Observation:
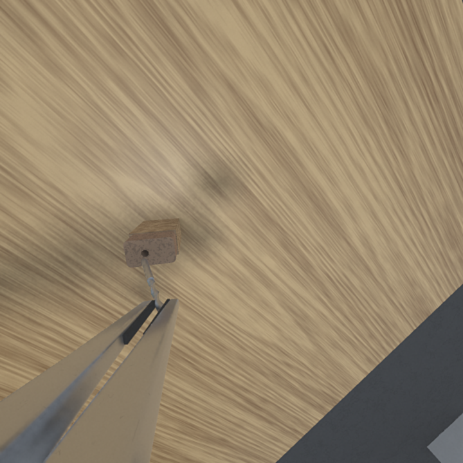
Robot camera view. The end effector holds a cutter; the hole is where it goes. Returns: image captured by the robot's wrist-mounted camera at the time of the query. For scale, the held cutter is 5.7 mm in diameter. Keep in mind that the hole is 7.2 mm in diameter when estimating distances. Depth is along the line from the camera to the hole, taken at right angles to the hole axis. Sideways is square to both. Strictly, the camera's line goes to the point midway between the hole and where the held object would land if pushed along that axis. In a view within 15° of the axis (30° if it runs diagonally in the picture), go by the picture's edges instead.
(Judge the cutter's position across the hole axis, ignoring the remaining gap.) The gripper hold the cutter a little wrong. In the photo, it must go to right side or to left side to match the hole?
Left side
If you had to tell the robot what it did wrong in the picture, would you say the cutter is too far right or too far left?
I'd say it's too far right.
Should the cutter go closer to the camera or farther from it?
Closer
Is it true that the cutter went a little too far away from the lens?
Yes
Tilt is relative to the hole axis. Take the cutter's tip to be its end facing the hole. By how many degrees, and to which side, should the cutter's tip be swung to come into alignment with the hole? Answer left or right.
22 degrees, right
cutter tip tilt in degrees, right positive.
-22
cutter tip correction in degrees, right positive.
22
